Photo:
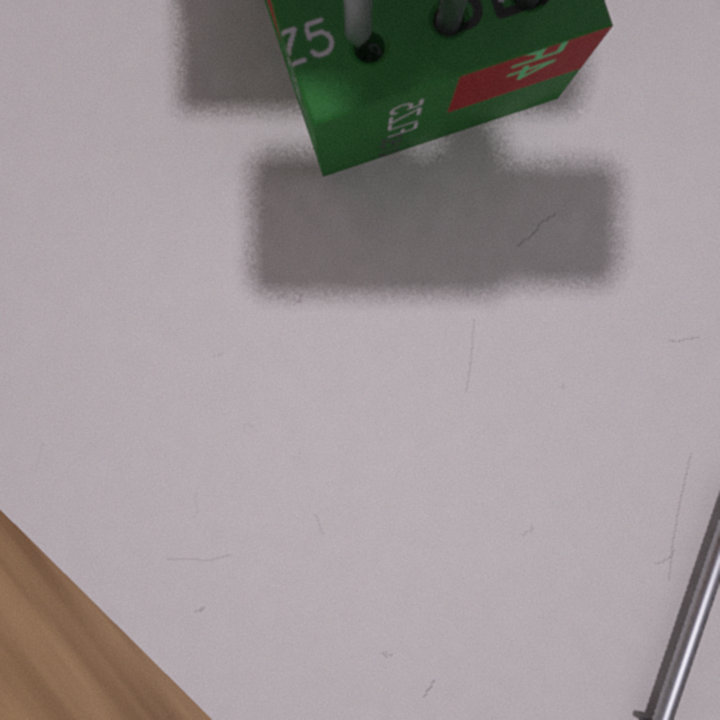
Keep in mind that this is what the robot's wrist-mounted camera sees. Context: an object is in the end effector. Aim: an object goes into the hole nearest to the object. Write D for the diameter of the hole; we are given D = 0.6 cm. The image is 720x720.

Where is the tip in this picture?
[357, 45]
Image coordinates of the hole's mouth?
[369, 45]
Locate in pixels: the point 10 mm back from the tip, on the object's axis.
[357, 21]
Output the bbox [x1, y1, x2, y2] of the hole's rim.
[353, 29, 385, 61]
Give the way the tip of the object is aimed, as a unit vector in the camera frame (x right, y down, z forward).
[-0.01, 0.00, 1.00]
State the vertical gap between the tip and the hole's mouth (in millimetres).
7
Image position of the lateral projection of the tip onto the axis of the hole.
[369, 30]
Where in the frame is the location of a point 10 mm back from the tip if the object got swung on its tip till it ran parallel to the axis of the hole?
[357, 21]
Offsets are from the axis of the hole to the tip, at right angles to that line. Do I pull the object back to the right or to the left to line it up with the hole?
right
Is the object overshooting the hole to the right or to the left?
left
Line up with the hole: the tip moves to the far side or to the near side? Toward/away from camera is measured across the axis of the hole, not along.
Far side
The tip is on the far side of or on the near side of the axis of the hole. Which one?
Near side
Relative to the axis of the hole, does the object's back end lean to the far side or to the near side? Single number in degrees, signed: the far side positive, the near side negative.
0
